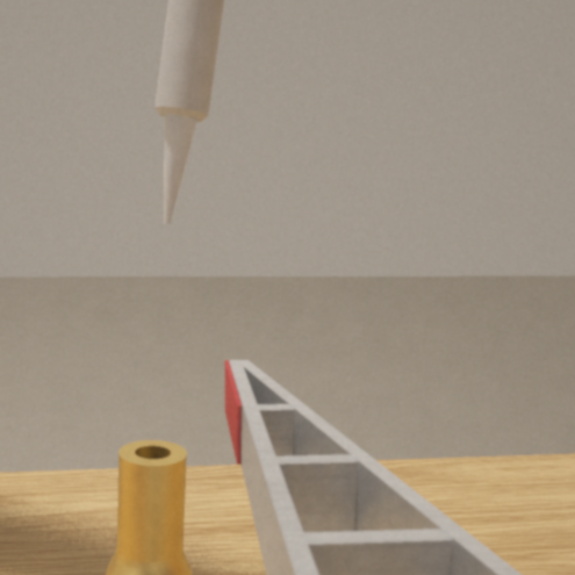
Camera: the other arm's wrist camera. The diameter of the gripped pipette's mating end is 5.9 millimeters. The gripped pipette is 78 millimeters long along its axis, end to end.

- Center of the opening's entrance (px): (152, 452)
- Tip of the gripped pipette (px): (166, 223)
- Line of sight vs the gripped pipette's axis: 90°
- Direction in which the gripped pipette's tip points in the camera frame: [-0.14, 0.98, 0.14]
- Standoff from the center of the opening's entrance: 44.7 mm
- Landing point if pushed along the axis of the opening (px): (159, 454)
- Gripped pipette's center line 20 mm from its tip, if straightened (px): (170, 109)

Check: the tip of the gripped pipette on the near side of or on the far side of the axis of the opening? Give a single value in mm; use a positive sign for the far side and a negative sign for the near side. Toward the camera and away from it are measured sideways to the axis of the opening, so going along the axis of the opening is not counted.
-1.1

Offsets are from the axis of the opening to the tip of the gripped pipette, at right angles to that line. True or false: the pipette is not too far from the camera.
True

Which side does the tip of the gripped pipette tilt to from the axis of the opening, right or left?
Left

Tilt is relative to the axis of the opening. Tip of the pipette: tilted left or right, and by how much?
Left by 6°

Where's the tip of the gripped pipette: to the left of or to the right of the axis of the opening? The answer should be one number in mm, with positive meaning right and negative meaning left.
1.3

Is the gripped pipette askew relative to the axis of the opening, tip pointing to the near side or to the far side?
Near side

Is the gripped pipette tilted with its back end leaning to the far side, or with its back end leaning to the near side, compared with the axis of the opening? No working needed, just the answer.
Far side
